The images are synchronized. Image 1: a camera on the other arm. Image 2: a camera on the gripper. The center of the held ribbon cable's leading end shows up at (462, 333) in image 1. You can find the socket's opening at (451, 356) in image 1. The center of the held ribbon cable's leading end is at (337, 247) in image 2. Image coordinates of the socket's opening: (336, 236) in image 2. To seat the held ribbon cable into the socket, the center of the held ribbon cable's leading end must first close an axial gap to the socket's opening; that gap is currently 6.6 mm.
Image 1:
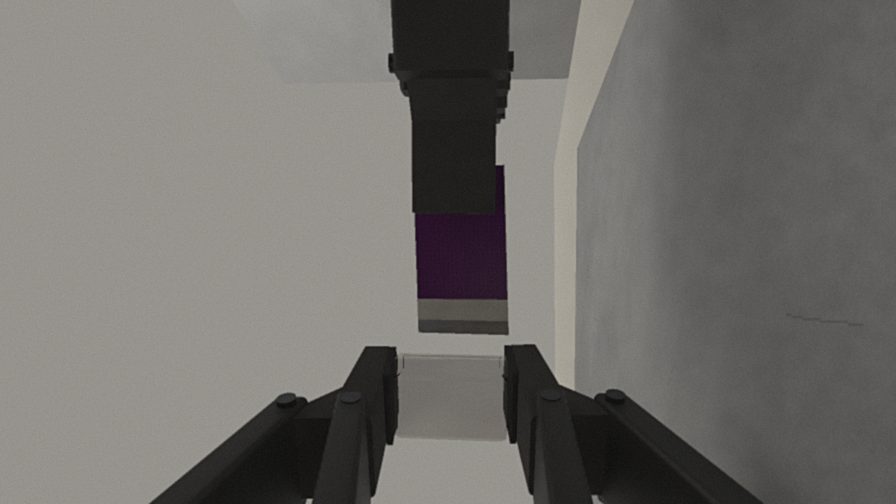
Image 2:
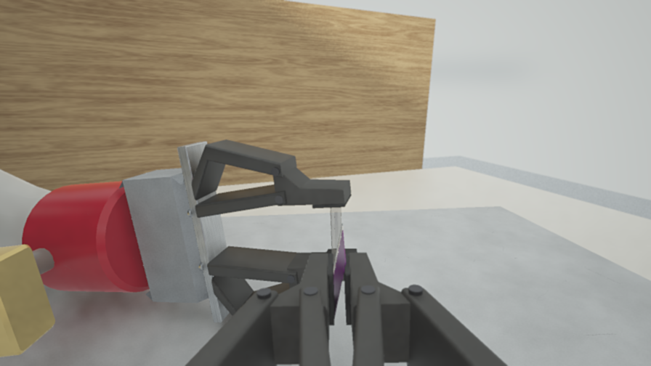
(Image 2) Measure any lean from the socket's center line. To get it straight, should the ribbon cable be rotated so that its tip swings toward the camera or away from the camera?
Toward the camera
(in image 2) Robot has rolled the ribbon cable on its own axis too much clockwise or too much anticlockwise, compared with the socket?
clockwise
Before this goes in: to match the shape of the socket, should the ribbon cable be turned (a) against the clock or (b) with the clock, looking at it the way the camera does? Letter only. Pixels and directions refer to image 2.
a
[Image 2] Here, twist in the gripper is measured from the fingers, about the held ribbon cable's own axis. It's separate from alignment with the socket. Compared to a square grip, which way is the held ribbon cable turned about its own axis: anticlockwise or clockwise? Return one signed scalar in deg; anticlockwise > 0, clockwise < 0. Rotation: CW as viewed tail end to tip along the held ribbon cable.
-11.9
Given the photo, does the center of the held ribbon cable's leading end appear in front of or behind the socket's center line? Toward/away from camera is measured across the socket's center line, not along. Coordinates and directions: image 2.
Behind
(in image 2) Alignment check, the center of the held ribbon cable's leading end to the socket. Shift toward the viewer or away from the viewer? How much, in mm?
3.2 mm toward
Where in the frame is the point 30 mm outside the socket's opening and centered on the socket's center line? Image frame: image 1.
(451, 252)
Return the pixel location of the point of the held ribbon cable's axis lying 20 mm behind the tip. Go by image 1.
(460, 264)
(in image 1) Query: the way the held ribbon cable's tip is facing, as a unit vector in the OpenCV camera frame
[0.03, 1.00, 0.05]
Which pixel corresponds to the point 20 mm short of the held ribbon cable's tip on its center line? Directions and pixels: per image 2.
(338, 263)
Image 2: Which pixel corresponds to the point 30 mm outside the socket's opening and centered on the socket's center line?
(337, 262)
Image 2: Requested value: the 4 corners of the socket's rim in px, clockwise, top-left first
(334, 212), (337, 212), (338, 260), (335, 260)
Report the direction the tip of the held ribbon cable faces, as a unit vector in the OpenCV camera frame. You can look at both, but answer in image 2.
[0.02, -0.21, 0.98]
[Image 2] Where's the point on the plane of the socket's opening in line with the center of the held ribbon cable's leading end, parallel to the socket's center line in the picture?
(337, 242)
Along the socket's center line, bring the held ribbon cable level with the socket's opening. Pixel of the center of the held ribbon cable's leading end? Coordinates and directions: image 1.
(462, 356)
